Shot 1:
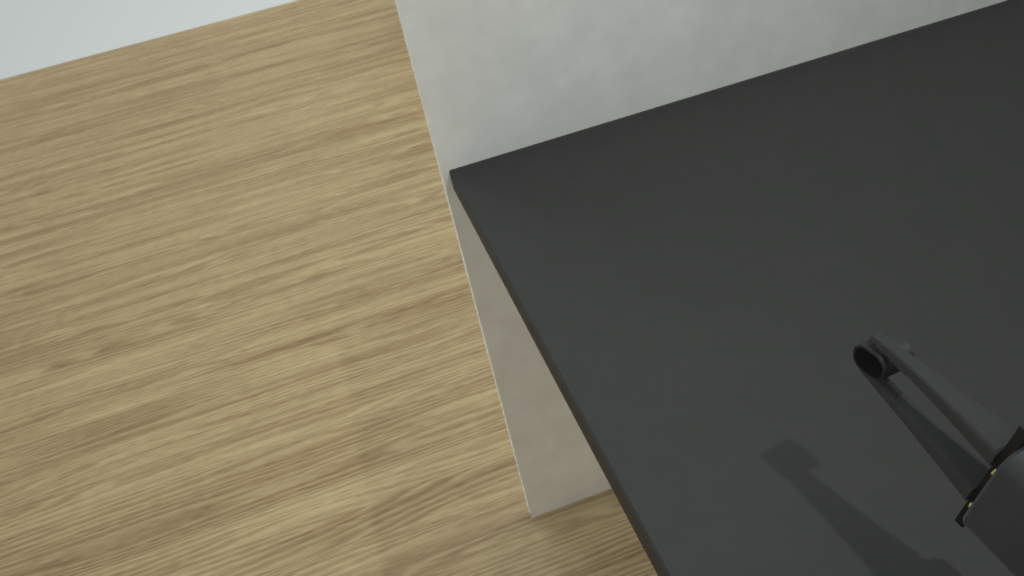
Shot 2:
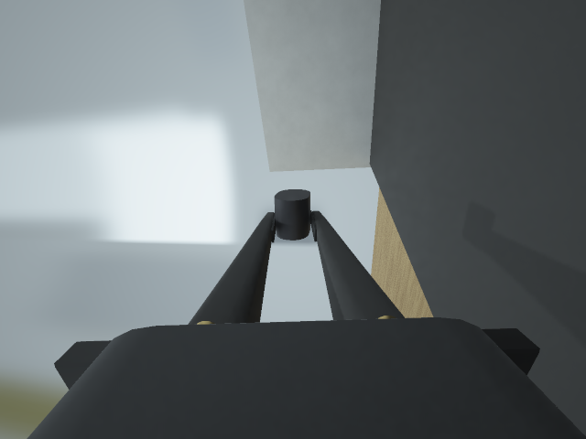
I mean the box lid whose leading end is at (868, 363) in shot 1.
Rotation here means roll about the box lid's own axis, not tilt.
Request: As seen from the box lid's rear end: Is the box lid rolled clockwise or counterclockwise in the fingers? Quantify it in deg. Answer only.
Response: clockwise, 11°

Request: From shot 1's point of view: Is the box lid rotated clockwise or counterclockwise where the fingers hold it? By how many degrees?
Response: counterclockwise, 11°

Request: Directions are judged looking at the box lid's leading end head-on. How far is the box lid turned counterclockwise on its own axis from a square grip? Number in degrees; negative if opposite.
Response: 11

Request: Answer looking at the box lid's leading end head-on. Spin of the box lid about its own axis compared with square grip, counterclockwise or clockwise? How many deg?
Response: counterclockwise, 11°
